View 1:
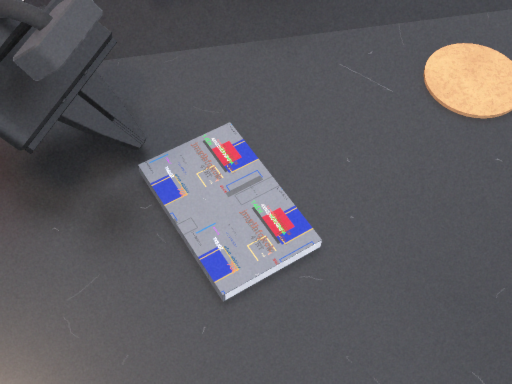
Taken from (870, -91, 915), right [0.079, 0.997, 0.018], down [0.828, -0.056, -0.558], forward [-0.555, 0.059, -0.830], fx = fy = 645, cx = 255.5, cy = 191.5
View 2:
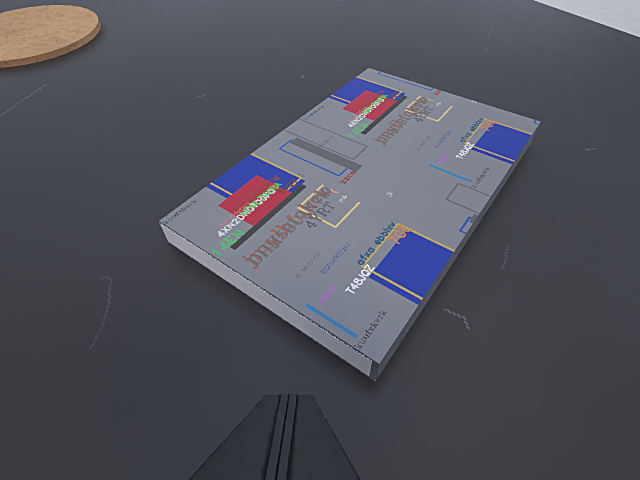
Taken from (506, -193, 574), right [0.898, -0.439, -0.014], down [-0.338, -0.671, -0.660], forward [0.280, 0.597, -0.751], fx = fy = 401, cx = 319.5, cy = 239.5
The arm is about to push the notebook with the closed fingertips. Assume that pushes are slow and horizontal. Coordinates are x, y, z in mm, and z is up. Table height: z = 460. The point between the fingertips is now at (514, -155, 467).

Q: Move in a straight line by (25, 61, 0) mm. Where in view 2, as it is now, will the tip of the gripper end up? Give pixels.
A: (287, 222)

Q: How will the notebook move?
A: It slides, and turns clockwise by about 10° (seen from above).

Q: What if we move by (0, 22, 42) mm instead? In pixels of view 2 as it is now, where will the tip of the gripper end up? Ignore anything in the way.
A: (234, 239)
